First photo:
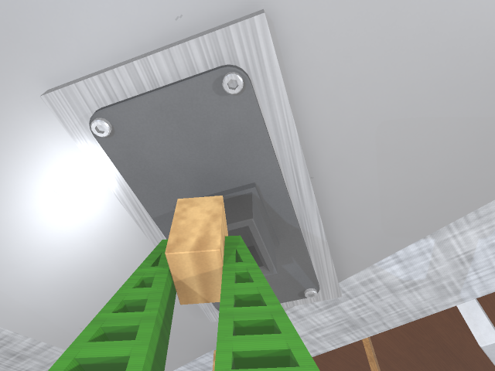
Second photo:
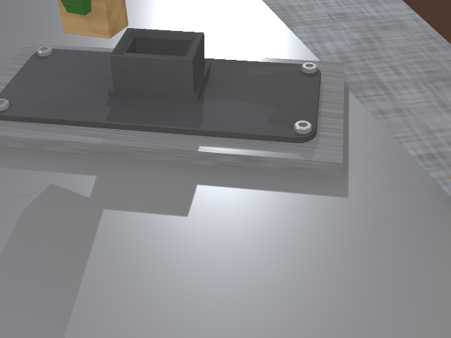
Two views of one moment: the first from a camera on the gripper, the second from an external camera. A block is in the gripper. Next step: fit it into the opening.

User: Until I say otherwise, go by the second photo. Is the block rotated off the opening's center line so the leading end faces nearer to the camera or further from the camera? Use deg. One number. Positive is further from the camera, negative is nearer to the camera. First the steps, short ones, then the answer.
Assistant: If it were straight, the block would be seen about 66° from end-on
It's seen about 69° from end-on
Its tail end leans 69 - 66 = 3° further from the camera, so its leading end points nearer to the camera
Final answer: -3
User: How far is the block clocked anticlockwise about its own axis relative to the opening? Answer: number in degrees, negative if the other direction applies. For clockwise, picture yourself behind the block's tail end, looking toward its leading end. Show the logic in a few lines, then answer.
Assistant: Across its leading end, its midline runs from [73, 26] to [119, 32]
Matched to the opening, that would run from [70, 29] to [122, 29]
So it's rolled about 15° clockwise
Final answer: -15
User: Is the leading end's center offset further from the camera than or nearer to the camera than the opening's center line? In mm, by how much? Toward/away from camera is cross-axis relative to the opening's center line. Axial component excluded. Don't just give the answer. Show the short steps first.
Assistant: The second photo: leading end at [96, 29], opening at [158, 43]
The first photo: leading end at [205, 222], opening at [234, 255]
Let g be the gap along the axis, d the offset away from the second photo's camera, and s the offset to the right in the second photo
s ≈ -25.0 mm
In the second photo it looks 6.9 mm out along the axis: 0.9 g + 0.43 d + 0.02 s = 6.9
In the first photo it looks -10.6 mm across the axis (right is positive): 0.78 d + 0.62 s = -10.6
Solving: g = 5.2 mm, d = 6.3 mm
Final answer: further, 6.3 mm
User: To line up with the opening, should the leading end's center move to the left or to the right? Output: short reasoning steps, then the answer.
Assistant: Leading end at [96, 29], opening at [158, 43]
Gap along the axis ≈ 5.2 mm
Pushed straight in, it lands at [97, 40]
Its miss has a component of 60.0 px to the left
Scale that way ≈ 2.4 px/mm
Offset = 60.0 / 2.4 = 25.0 mm
Final answer: right
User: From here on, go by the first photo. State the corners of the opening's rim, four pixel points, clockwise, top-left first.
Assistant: [202, 240], [244, 230], [263, 269], [225, 278]
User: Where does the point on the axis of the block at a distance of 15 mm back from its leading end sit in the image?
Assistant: [201, 254]
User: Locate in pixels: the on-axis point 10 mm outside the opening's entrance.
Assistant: [234, 276]
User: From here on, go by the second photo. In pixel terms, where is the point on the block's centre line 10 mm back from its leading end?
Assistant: [92, 6]
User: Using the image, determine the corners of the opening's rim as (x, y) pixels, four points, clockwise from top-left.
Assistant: [134, 32], [191, 36], [183, 53], [124, 50]
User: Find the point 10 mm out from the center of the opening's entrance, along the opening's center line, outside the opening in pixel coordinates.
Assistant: [156, 20]
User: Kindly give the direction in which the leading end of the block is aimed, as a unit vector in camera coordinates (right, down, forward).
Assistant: [0.04, 0.83, 0.55]
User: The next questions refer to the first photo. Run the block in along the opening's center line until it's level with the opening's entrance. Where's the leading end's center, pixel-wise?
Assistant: [206, 212]
